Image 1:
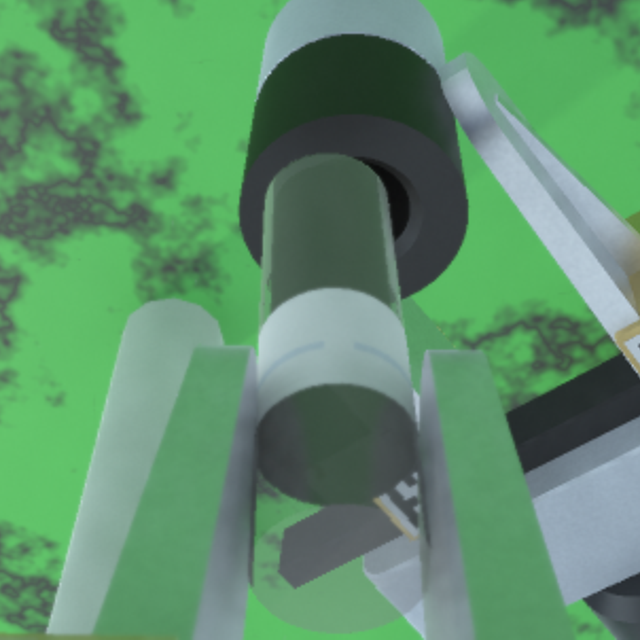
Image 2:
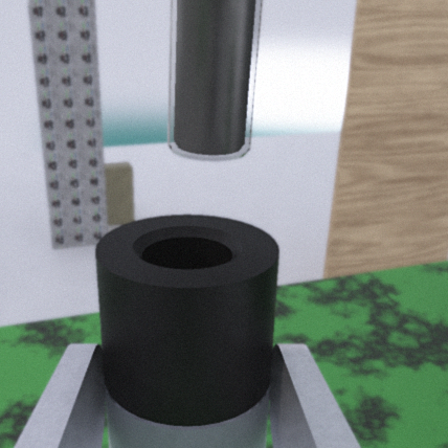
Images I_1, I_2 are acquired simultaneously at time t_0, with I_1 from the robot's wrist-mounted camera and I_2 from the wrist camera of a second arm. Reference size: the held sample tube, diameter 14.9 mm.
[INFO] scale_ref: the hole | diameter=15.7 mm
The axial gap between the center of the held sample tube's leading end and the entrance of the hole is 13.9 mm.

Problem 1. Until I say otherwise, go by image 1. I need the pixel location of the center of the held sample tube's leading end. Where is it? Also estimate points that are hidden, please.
(326, 202)

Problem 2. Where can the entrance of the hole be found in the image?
(353, 216)

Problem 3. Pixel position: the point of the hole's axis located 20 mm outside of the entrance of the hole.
(353, 305)

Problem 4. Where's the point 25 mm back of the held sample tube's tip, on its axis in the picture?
(331, 332)

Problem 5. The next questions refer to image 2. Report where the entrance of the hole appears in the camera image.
(187, 245)

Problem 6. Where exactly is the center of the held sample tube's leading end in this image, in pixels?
(208, 150)

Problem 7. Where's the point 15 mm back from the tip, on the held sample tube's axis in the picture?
(213, 63)

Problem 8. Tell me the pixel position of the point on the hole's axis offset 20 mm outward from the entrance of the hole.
(187, 129)

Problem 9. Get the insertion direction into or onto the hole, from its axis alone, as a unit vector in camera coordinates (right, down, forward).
[0.00, 0.91, 0.40]

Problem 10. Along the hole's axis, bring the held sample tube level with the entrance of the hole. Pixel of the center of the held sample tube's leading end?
(207, 223)

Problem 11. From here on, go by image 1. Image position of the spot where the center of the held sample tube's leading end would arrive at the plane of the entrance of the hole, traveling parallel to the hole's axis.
(328, 145)

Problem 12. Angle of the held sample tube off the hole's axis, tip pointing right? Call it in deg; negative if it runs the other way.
-2.5

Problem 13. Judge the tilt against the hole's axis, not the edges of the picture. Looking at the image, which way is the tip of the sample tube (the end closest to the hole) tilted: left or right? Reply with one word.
left

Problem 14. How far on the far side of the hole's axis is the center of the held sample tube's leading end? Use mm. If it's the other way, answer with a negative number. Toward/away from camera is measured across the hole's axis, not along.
-11

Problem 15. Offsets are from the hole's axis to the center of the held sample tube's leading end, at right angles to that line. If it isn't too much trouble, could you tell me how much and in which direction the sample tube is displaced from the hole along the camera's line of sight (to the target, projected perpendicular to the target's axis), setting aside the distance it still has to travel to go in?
11 mm toward the camera

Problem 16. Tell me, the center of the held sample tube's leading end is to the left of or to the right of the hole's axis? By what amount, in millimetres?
4 mm left

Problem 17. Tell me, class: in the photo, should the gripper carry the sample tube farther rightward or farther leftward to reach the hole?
It should carry it farther rightward.

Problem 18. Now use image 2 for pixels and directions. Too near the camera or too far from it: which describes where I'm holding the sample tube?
Too far from it.

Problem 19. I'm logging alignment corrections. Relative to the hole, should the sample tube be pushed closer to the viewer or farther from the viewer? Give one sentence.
It should be pushed closer to the viewer.

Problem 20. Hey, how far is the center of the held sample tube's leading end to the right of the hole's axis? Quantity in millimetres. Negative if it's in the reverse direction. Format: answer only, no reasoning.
4

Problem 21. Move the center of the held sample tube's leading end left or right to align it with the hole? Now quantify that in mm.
4 mm left
